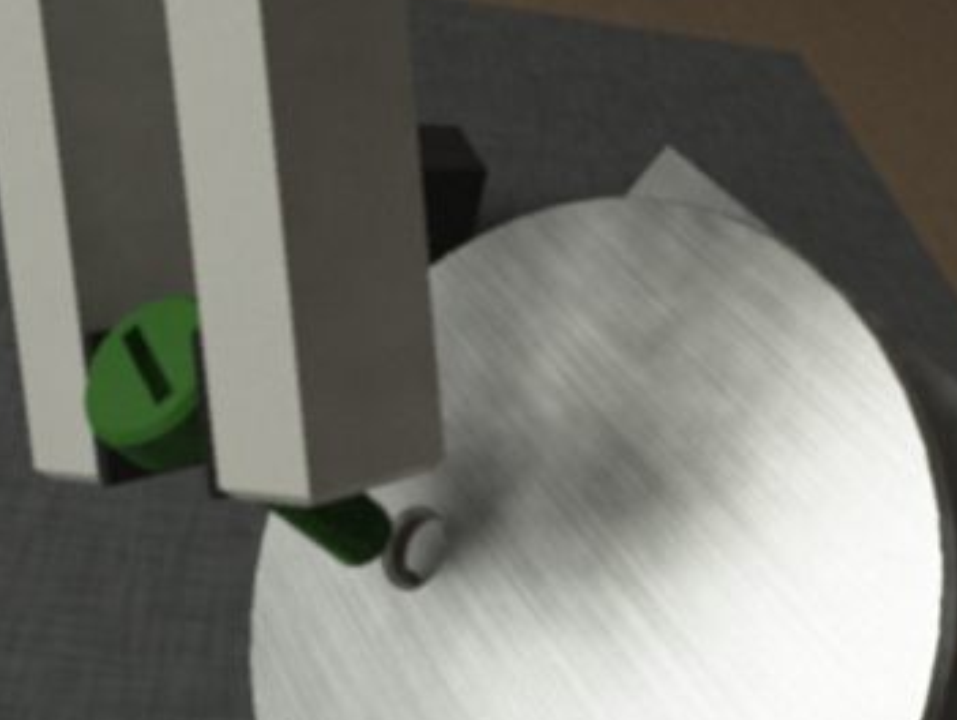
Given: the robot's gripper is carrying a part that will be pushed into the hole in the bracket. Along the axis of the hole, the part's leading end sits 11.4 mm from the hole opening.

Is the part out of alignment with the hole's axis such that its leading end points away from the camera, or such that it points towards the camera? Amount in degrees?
9° away
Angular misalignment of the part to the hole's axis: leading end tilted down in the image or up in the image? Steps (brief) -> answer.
Leading end at (363, 536)
30 mm back along its center line: (243, 440)
If it were straight, that would be at (197, 488)
The difference has a component of 58.2 px up in the image
At about 8.22 px/mm, that's 58.2 / 8.22 = 7.1 mm
Its rear end leans asin(7.1 / 30) = 14° that way, so its leading end points down in the image
Answer: down
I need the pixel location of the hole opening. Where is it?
(412, 547)
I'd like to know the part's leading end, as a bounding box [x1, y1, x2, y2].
[334, 504, 393, 568]
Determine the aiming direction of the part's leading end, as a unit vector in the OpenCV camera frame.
[0.45, 0.47, 0.76]
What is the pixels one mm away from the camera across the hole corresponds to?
5.0
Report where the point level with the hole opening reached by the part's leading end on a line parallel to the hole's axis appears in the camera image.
(416, 551)
